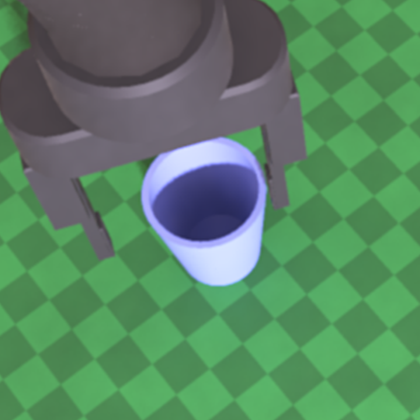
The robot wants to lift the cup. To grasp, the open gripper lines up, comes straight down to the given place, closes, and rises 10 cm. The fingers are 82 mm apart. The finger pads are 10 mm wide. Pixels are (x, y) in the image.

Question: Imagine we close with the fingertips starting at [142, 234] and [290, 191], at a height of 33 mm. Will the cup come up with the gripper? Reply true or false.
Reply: true
